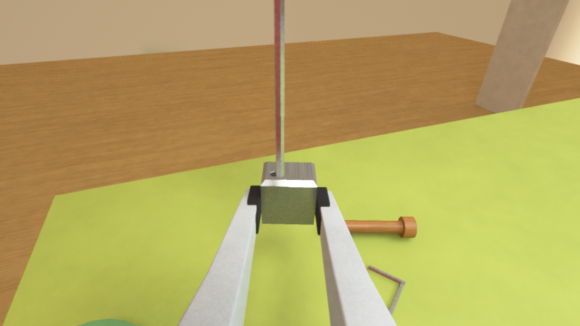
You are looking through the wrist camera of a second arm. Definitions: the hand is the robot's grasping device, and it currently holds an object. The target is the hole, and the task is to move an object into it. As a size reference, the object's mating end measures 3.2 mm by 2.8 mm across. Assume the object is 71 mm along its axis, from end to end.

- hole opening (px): [274, 174]
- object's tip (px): [280, 175]
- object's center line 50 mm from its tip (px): [279, 32]
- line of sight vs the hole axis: 56°
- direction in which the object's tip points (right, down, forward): [-0.01, 0.85, 0.53]
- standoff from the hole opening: 10.3 mm
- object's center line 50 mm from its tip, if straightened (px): [281, 32]
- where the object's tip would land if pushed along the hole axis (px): [279, 196]

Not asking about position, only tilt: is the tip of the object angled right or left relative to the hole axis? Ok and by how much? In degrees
right, 1°

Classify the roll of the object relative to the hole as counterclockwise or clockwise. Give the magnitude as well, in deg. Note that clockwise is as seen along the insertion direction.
Can't tell exactly from this view: somewhere between 18° clockwise and 37° counterclockwise. I'd look again from closer, or from another side.

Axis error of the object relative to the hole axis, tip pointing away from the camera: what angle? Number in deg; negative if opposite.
-1

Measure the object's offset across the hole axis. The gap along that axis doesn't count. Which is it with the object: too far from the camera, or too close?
Too close to the camera, 16.1 mm.
